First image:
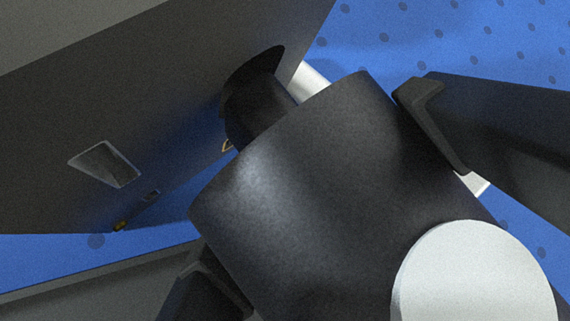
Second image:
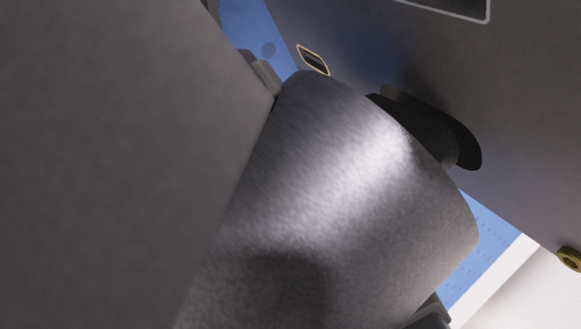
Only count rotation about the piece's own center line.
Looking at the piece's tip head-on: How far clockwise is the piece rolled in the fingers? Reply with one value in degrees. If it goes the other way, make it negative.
-30
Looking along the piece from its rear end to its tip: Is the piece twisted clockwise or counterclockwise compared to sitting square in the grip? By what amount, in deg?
30° clockwise
